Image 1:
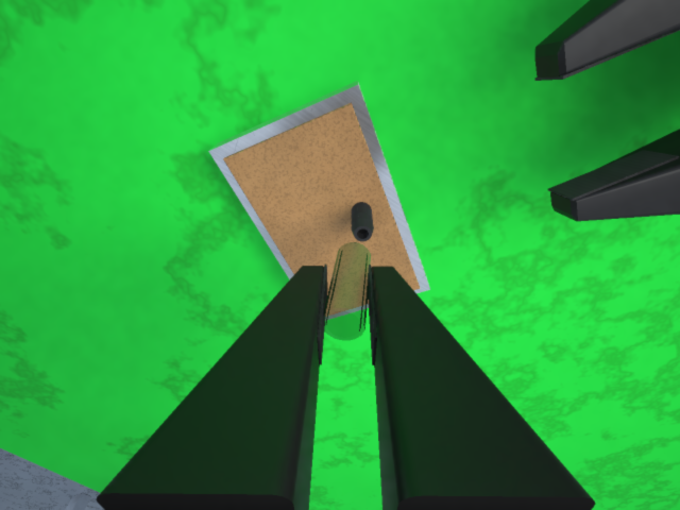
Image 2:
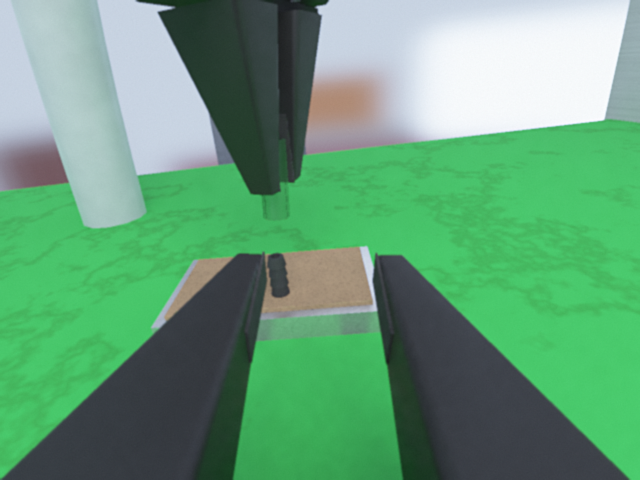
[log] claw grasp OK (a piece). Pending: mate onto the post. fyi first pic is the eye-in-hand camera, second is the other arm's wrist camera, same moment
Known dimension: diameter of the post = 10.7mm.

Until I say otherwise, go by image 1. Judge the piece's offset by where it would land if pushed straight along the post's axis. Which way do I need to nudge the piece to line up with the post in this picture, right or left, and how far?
Right, 4 mm
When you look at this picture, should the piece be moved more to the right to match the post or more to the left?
right
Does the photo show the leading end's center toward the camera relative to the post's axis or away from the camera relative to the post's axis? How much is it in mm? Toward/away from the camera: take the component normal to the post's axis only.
toward, 2 mm
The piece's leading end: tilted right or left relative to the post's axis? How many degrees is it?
right, 5 deg
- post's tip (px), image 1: (362, 234)
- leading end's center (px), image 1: (353, 256)
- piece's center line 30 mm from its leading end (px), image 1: (346, 305)
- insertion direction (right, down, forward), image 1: [0.00, -0.55, 0.83]
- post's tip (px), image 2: (275, 256)
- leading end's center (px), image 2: (276, 217)
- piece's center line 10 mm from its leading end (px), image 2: (275, 198)
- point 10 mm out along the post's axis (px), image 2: (272, 239)
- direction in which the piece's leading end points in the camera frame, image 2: [0.03, 0.94, 0.34]
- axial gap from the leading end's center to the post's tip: 21 mm
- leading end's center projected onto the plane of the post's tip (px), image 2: (281, 252)
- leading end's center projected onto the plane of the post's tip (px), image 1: (353, 230)
